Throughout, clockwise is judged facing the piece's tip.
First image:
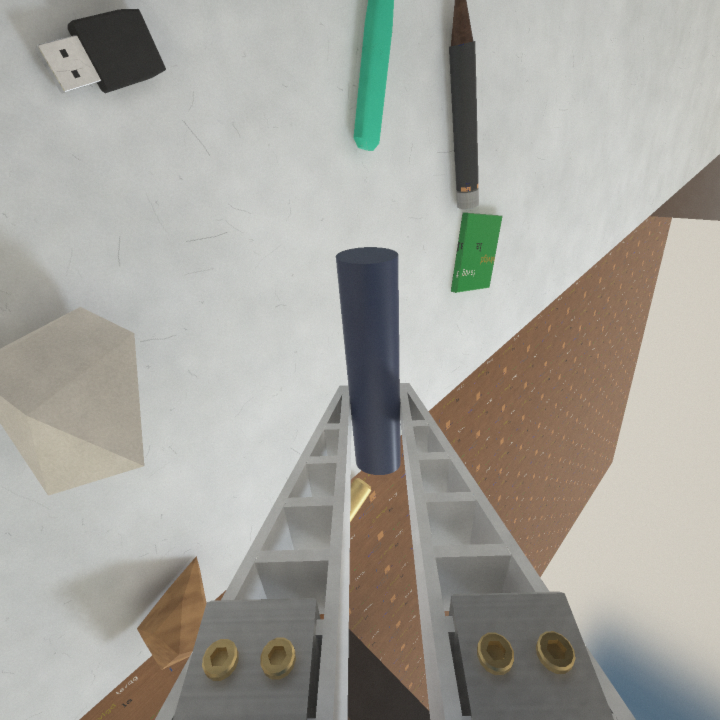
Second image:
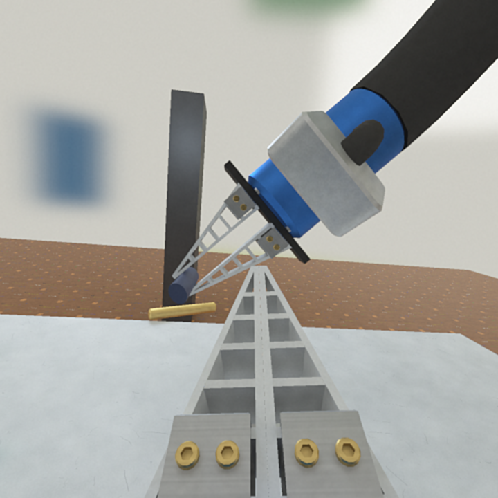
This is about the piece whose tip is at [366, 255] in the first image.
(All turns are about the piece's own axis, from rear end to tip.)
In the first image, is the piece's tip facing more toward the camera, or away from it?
Toward

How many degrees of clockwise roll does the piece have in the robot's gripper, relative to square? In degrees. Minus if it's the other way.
8

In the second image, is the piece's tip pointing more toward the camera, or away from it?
Toward
